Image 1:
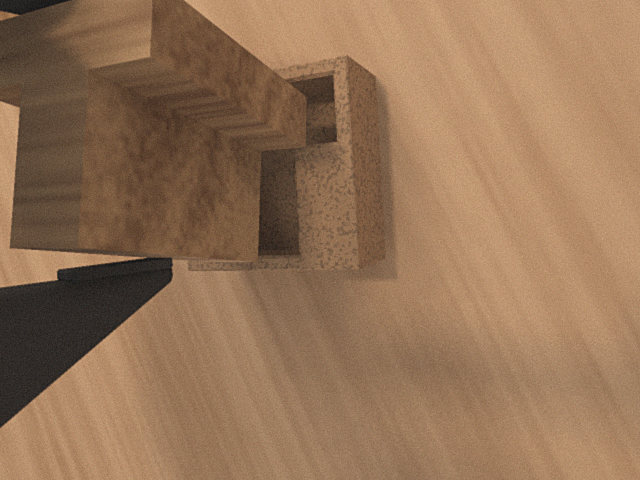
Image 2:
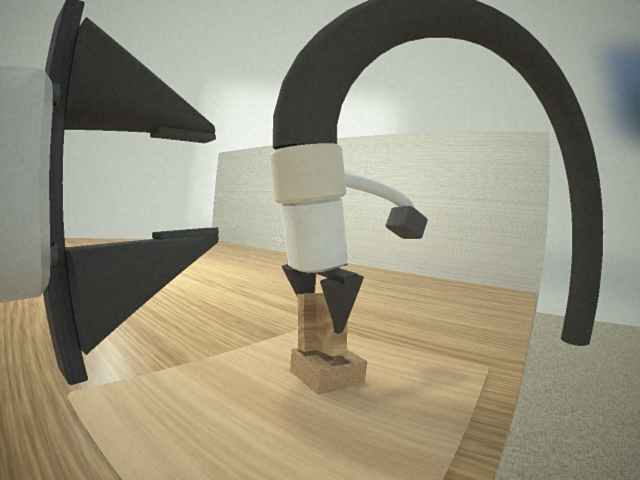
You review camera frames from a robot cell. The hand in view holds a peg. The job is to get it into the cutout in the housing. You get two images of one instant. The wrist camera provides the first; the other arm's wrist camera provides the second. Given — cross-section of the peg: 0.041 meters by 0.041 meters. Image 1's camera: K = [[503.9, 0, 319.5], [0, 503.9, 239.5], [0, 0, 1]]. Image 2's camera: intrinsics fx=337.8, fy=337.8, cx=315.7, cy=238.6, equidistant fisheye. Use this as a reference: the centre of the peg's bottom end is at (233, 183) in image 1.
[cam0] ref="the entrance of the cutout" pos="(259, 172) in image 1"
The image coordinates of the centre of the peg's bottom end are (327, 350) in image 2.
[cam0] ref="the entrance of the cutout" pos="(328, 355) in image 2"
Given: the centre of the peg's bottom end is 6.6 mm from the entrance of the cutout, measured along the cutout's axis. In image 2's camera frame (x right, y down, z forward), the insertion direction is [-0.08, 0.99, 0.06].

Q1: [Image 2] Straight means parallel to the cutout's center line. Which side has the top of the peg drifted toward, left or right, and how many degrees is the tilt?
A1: Left, 6°
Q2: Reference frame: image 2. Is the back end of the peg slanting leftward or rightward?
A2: It slants leftward.
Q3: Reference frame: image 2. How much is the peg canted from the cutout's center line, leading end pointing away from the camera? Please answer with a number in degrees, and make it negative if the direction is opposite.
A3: -7
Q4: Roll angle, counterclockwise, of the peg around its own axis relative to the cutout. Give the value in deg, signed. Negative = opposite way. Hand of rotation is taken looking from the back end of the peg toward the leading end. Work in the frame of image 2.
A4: -1
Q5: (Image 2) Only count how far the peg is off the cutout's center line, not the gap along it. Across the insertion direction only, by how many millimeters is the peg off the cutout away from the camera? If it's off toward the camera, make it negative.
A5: -5 mm
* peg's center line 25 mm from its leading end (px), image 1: (169, 162)
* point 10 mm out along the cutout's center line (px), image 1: (239, 171)
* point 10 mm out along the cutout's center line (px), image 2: (329, 345)
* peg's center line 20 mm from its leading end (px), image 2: (327, 330)
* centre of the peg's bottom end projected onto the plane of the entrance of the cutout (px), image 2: (326, 356)
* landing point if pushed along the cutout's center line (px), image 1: (247, 184)
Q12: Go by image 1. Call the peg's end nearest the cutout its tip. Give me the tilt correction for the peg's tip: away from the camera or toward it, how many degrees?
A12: Away from the camera, 2°
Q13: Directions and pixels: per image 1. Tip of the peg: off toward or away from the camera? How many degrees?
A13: Toward, 2°
